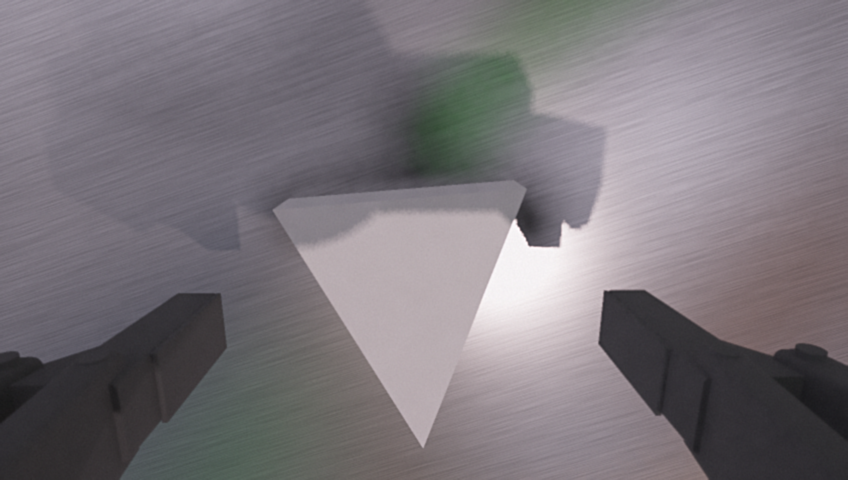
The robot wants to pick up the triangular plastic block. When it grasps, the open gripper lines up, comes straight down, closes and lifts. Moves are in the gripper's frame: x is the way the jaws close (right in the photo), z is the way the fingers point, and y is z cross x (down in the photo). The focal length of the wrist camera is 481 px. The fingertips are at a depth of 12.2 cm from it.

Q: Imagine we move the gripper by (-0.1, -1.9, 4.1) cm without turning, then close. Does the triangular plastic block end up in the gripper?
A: Yes.

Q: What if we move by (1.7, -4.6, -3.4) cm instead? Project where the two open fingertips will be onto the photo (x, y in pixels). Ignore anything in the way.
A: (223, 138) and (810, 138)

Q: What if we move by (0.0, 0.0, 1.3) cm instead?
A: (242, 300) and (582, 297)
